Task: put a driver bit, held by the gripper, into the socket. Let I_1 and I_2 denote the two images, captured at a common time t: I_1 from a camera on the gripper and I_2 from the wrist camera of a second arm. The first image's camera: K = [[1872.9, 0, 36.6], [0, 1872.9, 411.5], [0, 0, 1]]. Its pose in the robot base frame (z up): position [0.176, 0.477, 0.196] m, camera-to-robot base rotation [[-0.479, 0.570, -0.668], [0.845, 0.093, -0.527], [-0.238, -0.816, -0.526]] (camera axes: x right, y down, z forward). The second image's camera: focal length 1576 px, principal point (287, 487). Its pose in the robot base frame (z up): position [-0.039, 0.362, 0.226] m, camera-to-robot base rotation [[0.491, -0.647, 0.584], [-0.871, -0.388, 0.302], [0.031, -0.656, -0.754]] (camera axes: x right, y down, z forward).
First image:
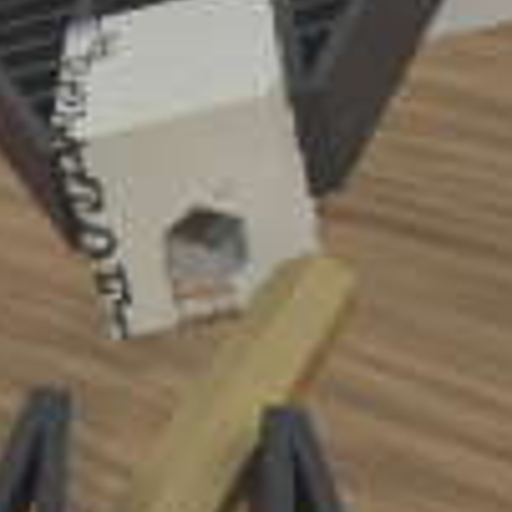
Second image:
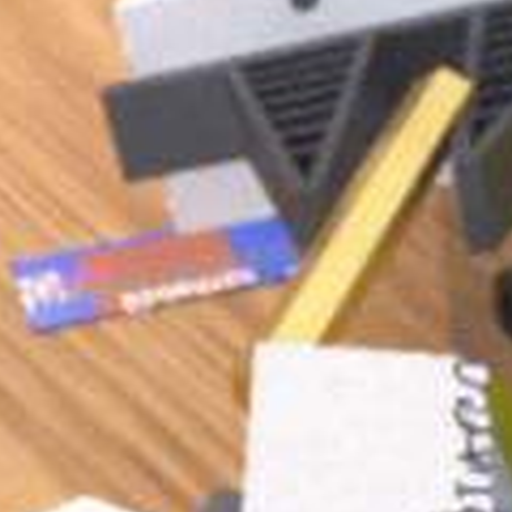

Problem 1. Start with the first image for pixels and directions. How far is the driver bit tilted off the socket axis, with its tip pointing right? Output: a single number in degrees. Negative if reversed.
22
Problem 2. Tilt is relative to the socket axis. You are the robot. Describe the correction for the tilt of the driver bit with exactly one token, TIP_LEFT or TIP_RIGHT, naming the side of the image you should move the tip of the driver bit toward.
TIP_LEFT
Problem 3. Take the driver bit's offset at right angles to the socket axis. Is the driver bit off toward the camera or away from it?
away
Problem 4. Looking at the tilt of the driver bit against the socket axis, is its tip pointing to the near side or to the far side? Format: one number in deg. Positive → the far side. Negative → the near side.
-4
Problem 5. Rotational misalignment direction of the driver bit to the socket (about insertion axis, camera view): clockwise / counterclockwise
clockwise
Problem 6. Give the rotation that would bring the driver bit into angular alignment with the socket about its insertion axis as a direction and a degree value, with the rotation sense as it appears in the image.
anticlockwise 17 deg
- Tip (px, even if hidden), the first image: (317, 287)
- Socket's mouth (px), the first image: (206, 247)
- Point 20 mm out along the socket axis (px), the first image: (209, 347)
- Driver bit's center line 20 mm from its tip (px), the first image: (236, 414)
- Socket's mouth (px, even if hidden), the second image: (351, 434)
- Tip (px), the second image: (260, 399)
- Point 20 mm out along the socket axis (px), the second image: (355, 275)
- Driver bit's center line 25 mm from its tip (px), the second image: (360, 236)
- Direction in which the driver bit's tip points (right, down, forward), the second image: [-0.41, 0.72, -0.56]
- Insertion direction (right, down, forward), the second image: [-0.04, 0.82, -0.58]
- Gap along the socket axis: 6.0 mm
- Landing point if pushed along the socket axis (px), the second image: (256, 449)
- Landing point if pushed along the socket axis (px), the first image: (312, 259)
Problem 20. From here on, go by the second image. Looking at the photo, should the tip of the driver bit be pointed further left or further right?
It should be pointed further right.
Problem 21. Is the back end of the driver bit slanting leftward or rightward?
It slants rightward.
